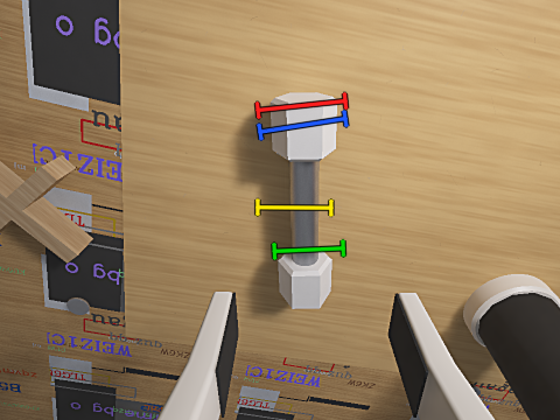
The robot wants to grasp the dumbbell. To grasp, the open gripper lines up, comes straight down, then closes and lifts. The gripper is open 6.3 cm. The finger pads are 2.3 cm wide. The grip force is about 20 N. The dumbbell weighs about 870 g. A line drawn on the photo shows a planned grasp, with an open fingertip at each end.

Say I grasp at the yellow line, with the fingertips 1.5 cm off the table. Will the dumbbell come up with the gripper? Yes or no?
Yes
